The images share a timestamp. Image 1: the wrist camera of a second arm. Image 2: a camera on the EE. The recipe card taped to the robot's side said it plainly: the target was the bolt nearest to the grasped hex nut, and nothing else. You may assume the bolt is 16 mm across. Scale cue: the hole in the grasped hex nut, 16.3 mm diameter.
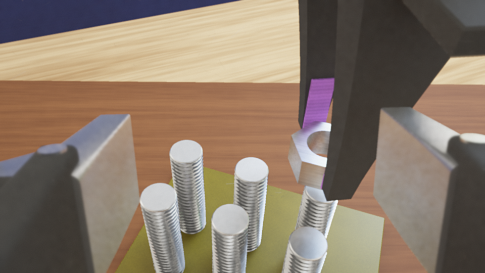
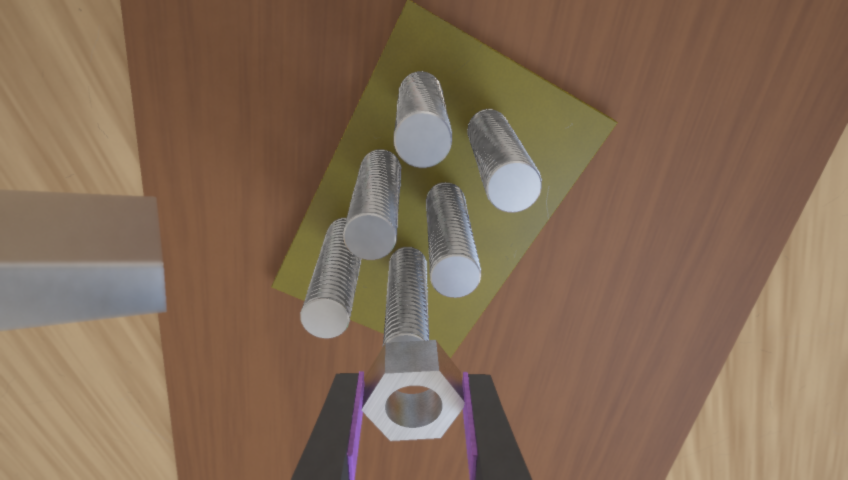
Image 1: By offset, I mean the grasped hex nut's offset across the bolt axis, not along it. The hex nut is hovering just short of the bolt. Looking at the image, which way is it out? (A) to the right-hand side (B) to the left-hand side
B
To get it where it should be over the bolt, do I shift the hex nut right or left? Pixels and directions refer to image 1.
right
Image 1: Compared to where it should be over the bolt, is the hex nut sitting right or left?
left
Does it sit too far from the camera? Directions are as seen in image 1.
Yes.
